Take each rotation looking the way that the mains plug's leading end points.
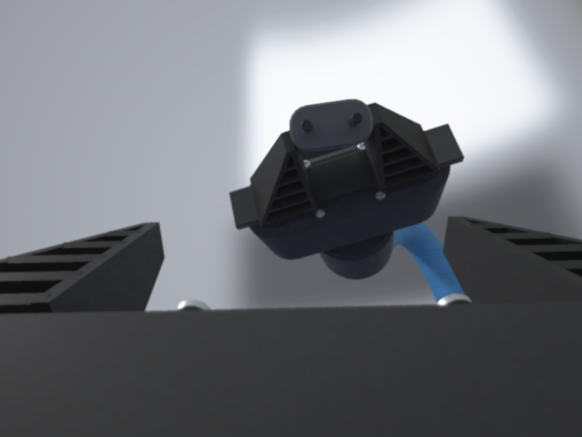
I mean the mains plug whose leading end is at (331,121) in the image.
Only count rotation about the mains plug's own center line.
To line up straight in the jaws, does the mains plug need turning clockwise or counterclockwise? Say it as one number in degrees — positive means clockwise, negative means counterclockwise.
10
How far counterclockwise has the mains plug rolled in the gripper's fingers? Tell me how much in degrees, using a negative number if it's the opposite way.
10
